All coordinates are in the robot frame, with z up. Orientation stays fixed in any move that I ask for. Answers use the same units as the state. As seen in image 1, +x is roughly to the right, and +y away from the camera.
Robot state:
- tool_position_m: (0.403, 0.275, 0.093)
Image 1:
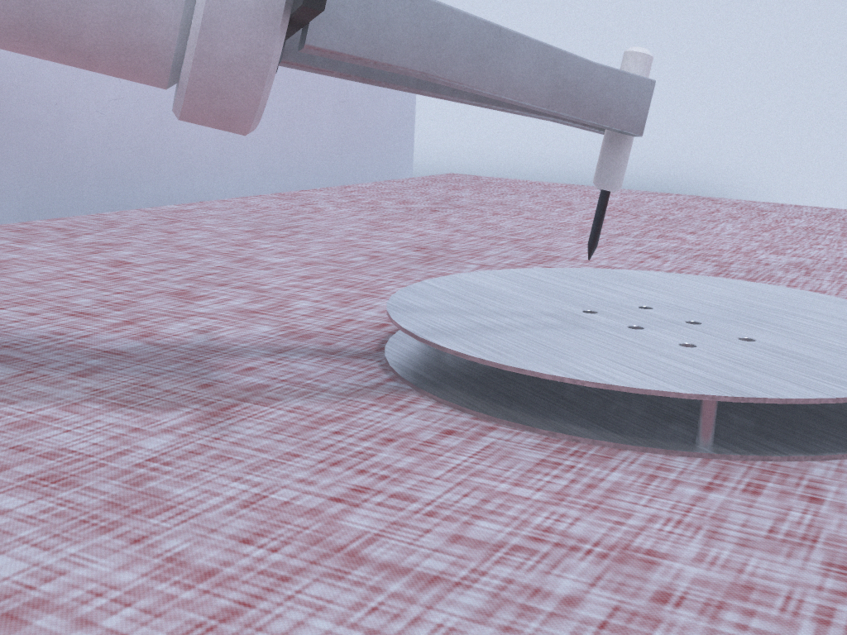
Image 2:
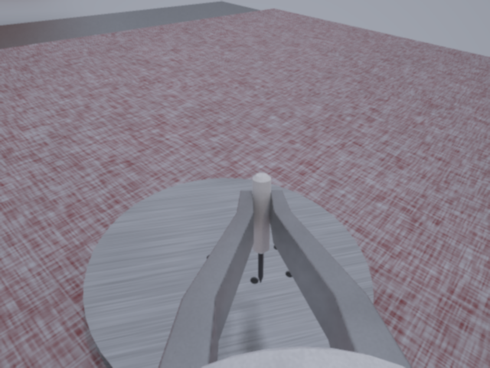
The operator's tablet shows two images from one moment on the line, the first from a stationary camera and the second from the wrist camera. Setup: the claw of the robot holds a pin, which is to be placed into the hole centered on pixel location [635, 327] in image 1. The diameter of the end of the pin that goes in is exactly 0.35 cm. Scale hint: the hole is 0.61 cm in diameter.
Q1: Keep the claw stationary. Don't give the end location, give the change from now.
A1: (0.000, 0.000, 0.000)
